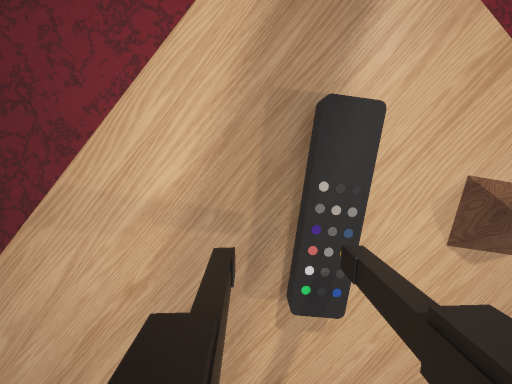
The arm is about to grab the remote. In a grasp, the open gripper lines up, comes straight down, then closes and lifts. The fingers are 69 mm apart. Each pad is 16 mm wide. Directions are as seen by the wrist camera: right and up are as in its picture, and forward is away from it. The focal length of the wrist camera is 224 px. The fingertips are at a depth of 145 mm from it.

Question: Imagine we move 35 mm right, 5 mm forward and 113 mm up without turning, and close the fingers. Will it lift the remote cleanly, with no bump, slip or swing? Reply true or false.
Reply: false

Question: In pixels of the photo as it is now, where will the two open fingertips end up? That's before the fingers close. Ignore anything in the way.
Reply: [288, 87] and [389, 88]

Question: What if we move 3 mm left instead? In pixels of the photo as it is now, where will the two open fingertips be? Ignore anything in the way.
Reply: [230, 258] and [335, 256]

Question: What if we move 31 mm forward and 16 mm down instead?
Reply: [238, 267] and [326, 266]

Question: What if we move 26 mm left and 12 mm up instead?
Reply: [195, 240] and [301, 239]
